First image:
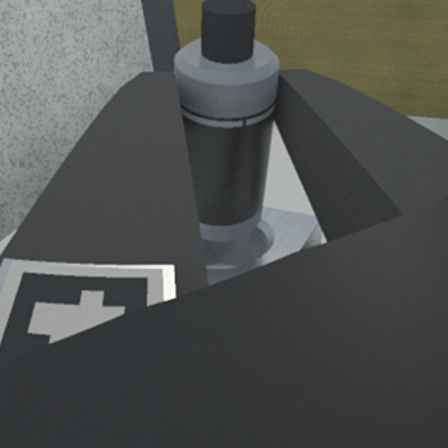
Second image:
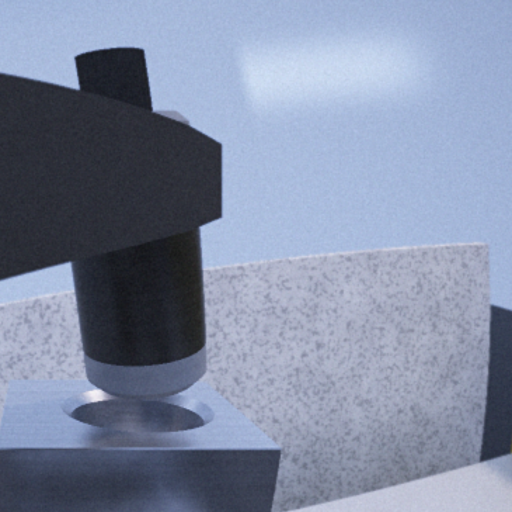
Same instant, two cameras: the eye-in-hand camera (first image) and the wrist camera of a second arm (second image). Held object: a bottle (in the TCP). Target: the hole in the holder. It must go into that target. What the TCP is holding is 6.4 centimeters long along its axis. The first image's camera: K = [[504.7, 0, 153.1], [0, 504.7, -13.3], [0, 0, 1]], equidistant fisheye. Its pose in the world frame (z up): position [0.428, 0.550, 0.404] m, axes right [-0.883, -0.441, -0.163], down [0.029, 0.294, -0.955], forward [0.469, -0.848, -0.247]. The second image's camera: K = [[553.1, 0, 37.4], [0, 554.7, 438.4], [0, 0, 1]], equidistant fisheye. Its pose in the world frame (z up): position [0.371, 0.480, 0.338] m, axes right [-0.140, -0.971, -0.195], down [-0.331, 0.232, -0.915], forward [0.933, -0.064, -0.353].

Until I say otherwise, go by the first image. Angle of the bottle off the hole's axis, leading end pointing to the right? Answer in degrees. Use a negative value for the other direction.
-4.3
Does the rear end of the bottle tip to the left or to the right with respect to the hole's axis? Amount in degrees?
Right, 4.3 degrees
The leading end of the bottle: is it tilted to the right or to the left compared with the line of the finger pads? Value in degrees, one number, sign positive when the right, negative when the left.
0.9
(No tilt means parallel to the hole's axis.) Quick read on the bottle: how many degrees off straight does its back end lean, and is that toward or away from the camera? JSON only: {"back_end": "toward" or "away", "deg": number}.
{"back_end": "toward", "deg": 12.9}
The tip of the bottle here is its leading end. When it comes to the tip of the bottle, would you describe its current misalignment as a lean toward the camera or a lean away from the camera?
Away
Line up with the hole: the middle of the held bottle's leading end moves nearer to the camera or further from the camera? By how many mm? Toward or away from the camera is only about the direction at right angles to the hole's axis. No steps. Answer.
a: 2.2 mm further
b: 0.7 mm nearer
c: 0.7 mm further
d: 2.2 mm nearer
d
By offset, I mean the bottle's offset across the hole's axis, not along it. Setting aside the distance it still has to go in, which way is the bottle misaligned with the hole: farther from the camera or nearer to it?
Farther
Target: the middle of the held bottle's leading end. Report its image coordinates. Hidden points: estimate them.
[217, 215]
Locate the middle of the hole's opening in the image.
[219, 237]
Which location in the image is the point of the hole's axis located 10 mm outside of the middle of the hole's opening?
[218, 208]
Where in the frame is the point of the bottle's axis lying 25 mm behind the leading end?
[222, 146]
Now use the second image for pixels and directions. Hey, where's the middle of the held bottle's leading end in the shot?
[147, 376]
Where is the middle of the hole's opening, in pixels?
[138, 407]
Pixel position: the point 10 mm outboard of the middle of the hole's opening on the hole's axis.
[140, 360]
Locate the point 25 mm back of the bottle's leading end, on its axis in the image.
[136, 257]
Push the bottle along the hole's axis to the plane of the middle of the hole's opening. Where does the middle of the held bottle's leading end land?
[145, 406]
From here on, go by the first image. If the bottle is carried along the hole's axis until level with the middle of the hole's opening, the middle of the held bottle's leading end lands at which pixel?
[218, 233]
